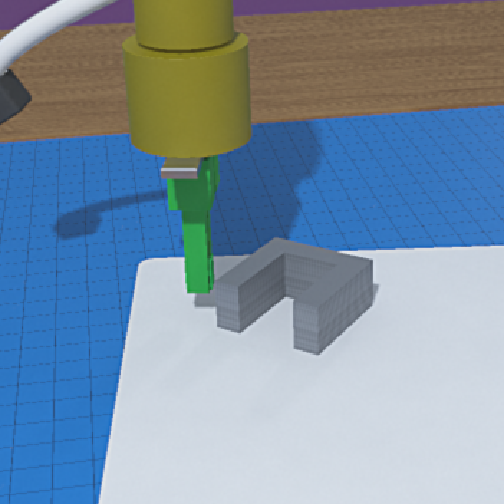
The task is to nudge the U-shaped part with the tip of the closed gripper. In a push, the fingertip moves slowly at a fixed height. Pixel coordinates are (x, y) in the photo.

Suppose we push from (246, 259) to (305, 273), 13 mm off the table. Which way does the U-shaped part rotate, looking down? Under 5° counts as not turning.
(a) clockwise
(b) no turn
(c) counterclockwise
a
